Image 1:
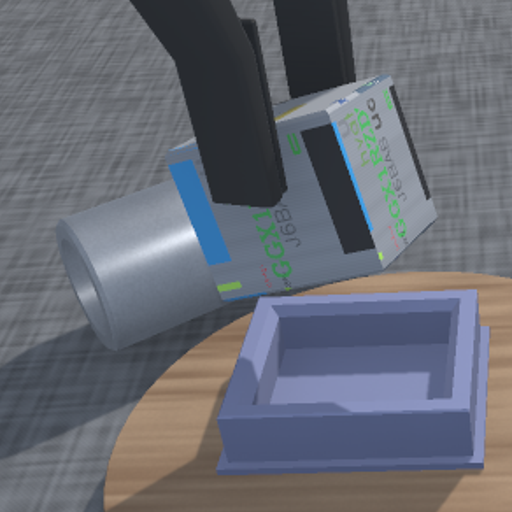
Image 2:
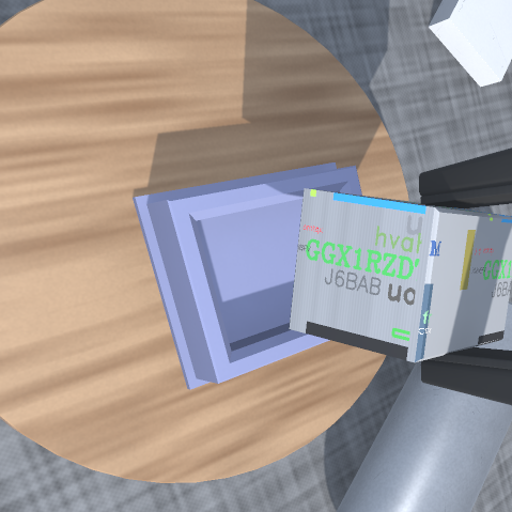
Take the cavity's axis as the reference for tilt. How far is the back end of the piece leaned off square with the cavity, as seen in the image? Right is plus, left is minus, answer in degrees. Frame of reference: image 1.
-10°
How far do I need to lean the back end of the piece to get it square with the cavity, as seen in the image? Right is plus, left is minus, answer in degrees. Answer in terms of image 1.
10°
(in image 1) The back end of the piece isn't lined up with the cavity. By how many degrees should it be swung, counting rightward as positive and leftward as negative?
+10°
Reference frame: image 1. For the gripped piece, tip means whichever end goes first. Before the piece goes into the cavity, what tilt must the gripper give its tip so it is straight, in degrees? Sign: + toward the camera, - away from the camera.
-17°
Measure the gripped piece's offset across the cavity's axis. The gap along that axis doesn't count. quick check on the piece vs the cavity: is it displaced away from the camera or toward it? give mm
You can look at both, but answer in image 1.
toward the camera, 0.7 mm
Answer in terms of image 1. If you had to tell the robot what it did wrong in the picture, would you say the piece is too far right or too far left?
I'd say it's too far left.
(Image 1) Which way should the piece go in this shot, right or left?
It should go right.
